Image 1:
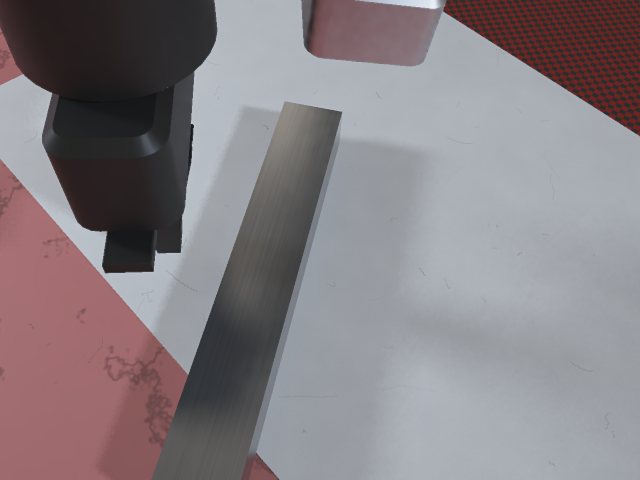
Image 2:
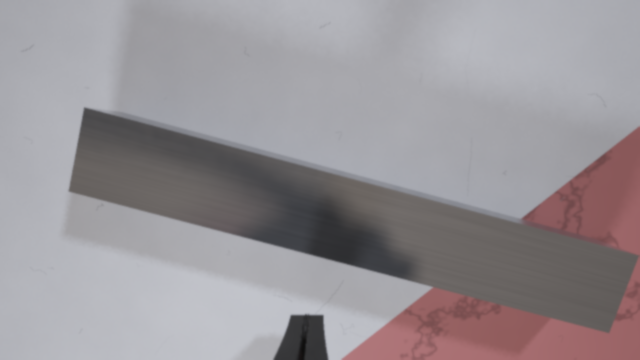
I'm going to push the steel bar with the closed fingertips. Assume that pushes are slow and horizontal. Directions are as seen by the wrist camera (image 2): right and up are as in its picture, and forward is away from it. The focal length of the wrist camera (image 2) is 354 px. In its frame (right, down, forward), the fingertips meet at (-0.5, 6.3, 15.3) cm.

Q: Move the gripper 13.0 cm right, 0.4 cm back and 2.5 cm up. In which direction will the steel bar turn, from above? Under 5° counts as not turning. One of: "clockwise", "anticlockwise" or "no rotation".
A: anticlockwise
